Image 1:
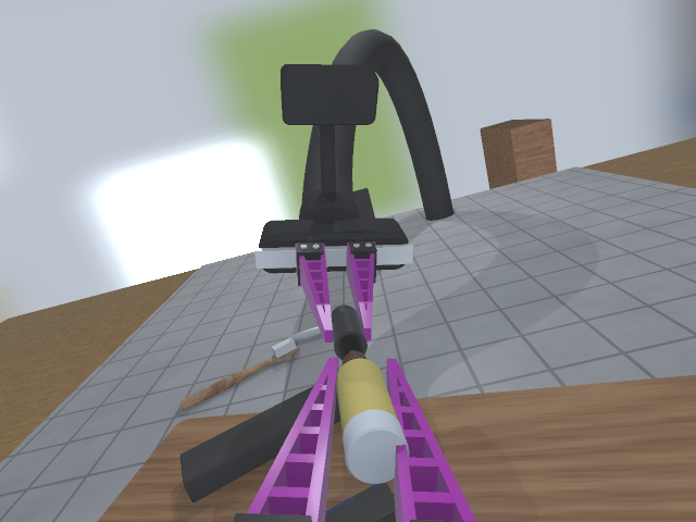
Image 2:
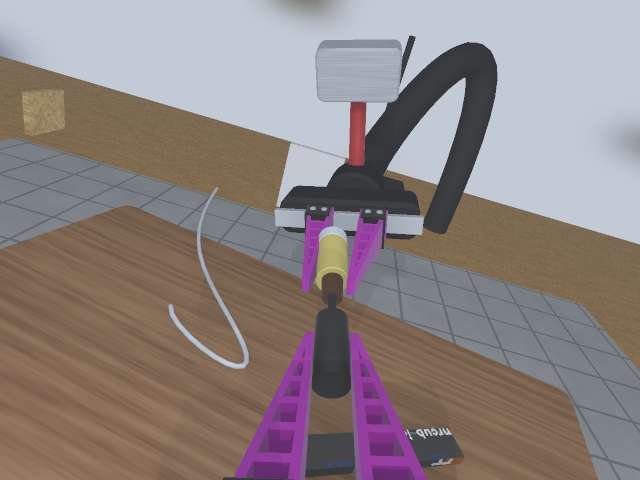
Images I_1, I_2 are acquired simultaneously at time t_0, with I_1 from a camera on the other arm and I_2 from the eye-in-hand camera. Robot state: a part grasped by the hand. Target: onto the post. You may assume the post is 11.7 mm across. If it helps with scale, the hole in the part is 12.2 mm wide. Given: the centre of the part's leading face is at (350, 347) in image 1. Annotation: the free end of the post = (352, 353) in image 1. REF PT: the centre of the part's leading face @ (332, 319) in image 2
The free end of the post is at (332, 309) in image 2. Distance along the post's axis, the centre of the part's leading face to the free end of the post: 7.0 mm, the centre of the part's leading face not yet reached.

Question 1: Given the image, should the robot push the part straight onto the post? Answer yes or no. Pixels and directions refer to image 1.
Yes. It's lined up and straight, so push it straight on.
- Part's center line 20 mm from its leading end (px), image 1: (346, 330)
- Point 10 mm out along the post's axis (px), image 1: (350, 344)
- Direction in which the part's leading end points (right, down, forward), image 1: [0.09, 0.22, -0.97]
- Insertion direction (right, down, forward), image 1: [0.09, 0.22, -0.97]
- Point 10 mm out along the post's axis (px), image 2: (331, 324)
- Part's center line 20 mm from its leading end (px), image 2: (331, 352)
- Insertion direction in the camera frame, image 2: [0.03, -0.51, 0.86]
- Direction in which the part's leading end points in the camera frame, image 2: [0.03, -0.51, 0.86]
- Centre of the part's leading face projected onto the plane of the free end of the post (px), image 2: (332, 309)
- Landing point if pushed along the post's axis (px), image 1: (352, 353)
